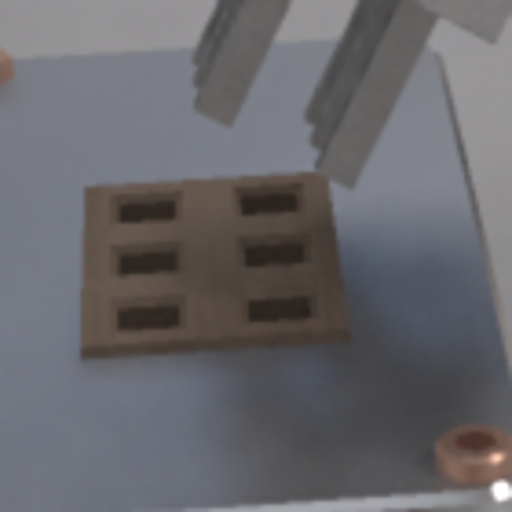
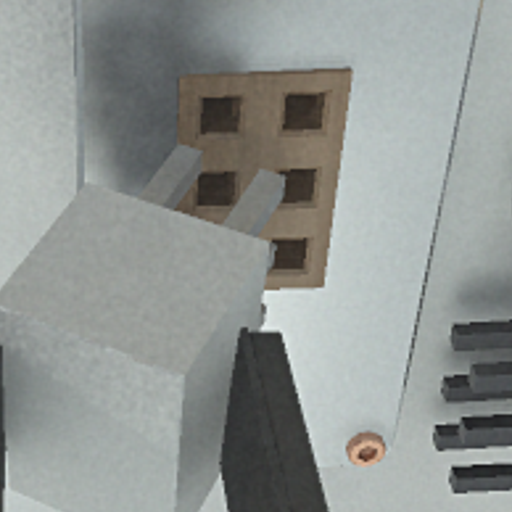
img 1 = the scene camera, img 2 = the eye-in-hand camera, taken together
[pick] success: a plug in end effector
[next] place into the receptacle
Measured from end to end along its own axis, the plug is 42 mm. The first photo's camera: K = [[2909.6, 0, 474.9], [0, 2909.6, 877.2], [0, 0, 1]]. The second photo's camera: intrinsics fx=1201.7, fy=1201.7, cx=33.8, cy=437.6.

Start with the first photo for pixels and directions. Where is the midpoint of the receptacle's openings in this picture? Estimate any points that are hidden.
(210, 254)

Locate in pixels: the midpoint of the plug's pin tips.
(268, 121)

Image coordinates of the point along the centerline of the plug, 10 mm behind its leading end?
(316, 22)

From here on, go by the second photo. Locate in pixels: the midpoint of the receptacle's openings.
(256, 190)

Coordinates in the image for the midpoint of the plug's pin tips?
(223, 237)

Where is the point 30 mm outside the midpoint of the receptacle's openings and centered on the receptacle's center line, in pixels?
(288, 302)

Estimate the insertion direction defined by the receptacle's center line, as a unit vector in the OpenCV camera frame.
[0.00, -0.65, 0.76]

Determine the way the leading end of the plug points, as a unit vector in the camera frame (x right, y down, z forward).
[0.50, -0.69, 0.52]

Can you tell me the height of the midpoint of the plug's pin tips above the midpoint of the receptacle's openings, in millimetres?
13 mm

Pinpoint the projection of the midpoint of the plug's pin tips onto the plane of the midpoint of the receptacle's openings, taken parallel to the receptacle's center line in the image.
(213, 193)

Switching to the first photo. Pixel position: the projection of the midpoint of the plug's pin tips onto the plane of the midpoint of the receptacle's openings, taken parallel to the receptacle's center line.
(278, 248)

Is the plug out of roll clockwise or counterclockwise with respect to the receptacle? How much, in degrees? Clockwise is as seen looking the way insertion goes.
clockwise, 3°

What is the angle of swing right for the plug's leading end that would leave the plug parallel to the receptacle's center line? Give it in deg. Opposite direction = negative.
30

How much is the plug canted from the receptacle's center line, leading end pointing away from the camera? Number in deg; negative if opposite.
-11

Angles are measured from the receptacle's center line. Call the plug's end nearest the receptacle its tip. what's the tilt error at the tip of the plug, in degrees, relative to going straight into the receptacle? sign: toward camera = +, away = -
+11°

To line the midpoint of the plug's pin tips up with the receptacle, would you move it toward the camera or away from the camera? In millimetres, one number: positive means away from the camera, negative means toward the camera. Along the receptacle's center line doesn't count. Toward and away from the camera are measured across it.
0

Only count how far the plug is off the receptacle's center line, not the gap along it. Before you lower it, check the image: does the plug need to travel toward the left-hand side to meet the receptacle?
Yes

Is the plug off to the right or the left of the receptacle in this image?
The right

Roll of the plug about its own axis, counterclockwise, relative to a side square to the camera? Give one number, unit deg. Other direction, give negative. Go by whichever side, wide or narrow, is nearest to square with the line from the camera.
6
